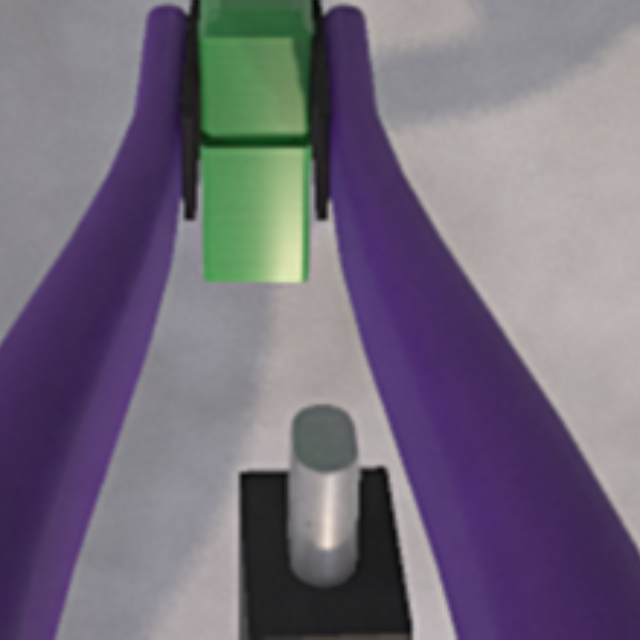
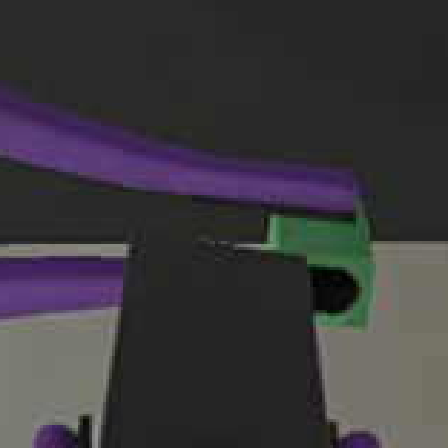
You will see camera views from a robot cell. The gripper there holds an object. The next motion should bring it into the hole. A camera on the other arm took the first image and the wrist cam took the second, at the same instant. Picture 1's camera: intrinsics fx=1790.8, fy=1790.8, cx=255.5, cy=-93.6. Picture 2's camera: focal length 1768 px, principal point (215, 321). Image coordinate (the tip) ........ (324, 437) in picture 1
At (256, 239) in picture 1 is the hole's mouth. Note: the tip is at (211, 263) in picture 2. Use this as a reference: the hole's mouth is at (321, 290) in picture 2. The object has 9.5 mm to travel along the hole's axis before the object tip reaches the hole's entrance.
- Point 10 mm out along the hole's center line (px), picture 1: (256, 336)
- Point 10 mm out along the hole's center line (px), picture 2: (325, 322)
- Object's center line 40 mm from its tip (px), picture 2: (208, 417)
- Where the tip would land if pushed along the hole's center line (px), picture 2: (212, 235)
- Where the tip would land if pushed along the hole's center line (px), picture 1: (326, 341)
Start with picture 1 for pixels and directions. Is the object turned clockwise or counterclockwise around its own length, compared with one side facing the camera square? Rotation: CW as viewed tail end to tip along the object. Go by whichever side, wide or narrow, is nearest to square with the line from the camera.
Clockwise
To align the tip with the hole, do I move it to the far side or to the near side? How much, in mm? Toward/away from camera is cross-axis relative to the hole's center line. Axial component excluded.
Far side, 13.0 mm
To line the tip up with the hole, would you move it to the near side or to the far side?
Far side
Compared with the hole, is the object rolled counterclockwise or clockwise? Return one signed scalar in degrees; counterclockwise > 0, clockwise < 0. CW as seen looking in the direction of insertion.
-3
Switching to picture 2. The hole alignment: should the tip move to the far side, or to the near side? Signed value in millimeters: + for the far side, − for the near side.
7.1
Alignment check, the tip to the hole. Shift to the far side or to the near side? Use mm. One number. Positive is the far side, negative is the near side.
7.1
